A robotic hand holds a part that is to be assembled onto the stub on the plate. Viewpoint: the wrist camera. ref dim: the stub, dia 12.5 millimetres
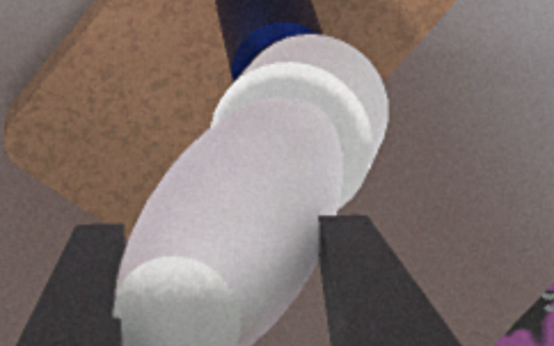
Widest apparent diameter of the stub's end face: 74 px
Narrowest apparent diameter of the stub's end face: 66 px
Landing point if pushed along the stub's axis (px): (301, 72)
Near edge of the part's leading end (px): (295, 35)
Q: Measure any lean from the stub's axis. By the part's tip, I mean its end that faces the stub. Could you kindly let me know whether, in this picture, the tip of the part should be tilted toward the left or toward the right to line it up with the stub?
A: The tip should be tilted toward the left.
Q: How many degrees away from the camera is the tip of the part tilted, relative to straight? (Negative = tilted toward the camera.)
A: 16.3°
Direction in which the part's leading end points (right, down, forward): [0.16, -0.24, 0.96]
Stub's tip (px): (283, 75)
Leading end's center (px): (312, 109)
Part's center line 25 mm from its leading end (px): (278, 161)
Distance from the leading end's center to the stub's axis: 2.2 mm
